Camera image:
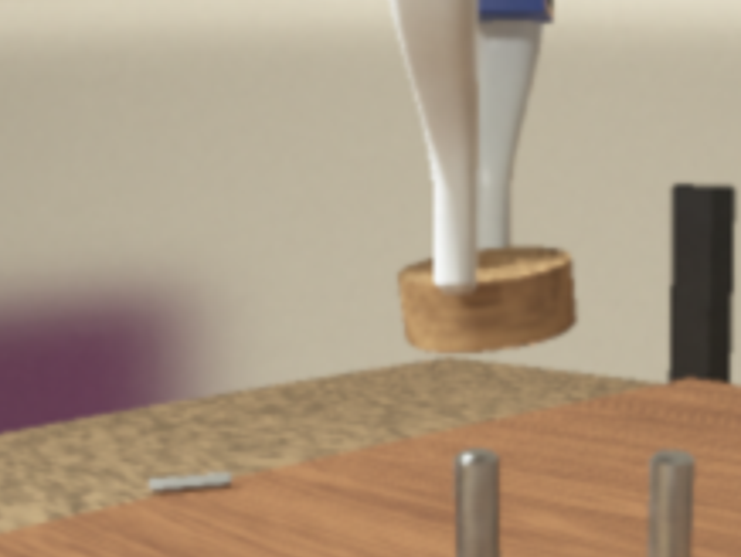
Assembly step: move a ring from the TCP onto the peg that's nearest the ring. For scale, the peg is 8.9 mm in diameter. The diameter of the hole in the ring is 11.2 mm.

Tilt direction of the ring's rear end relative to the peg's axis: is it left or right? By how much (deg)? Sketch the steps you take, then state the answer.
Lower end at (491, 329)
10 mm back along its center line: (485, 276)
If it were straight, that would be at (491, 275)
The difference has a component of 5.6 px left
At about 5.46 px/mm, that's 5.6 / 5.46 = 1.0 mm
Its rear end leans asin(1.0 / 10) = 6° that way, so its lower end points right
Answer: Left, 6 degrees
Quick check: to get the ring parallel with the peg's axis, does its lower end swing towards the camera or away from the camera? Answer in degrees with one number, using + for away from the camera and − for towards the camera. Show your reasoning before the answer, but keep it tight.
If it were straight, the ring would be seen about 84° from end-on
It's seen about 76° from end-on
Its rear end leans 84 - 76 = 8° towards the camera, so its lower end points away from the camera
Answer: -8
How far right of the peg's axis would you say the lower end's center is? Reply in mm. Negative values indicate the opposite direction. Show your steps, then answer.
Lower end at (491, 329), peg at (476, 452)
Gap along the axis ≈ 24.7 mm
Pushed straight on, it lands at (492, 459)
Its miss has a component of 15.9 px right
Scale that way ≈ 5.21 px/mm
Offset = 15.9 / 5.21 = 3.1 mm
Answer: +3.1
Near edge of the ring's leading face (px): (493, 351)
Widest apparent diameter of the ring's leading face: 171 px
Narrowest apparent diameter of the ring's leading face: 42 px
